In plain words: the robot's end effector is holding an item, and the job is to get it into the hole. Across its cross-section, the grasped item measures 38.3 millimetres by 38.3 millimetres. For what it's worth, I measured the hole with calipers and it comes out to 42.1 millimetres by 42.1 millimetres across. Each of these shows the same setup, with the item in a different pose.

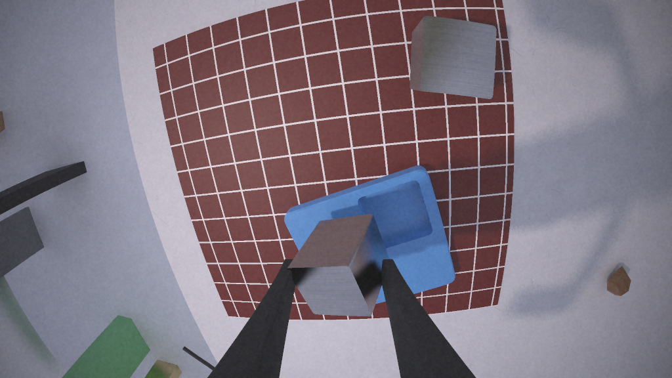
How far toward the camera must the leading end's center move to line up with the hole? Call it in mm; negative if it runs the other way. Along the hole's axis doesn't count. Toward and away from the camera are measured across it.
10.6
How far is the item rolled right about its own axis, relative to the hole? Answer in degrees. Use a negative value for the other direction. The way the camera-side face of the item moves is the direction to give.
2
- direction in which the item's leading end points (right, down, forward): [0.34, -0.48, 0.81]

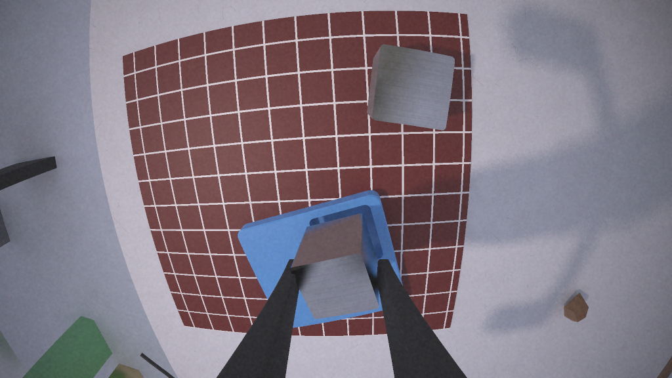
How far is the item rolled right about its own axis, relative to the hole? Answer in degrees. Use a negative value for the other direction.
-1
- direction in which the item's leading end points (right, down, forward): [0.10, -0.36, 0.93]

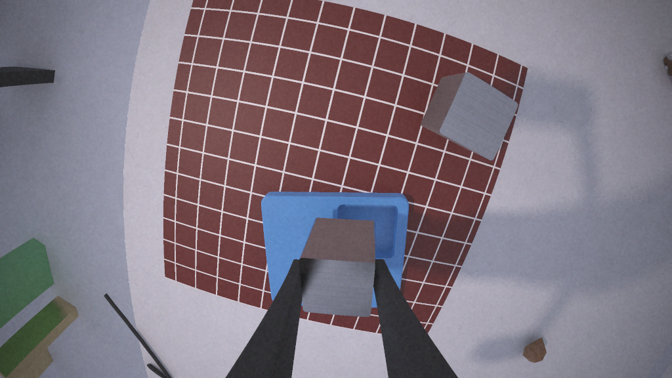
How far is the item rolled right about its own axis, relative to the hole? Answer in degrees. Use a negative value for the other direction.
1
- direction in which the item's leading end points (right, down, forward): [0.12, -0.36, 0.92]

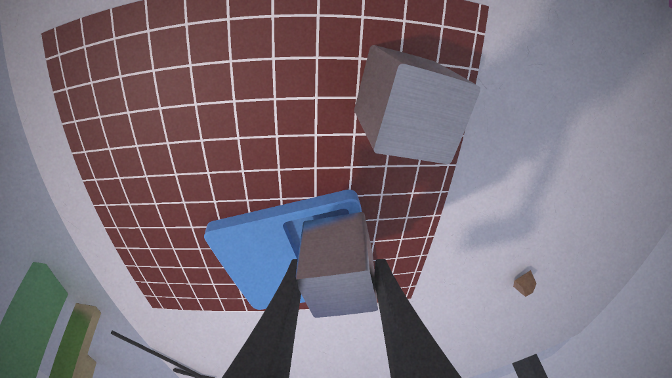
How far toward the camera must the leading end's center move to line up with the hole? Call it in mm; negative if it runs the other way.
-1.2
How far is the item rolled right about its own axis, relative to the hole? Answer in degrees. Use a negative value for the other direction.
-1
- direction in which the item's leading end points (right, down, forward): [0.01, -0.57, 0.82]
